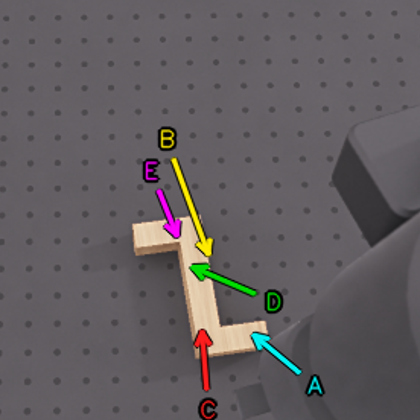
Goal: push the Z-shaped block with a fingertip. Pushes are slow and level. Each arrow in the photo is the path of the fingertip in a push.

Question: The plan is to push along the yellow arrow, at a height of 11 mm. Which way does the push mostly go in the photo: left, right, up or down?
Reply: down

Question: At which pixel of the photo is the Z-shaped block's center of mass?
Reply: (198, 287)

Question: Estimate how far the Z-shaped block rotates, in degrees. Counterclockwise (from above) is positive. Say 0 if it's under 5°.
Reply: -6
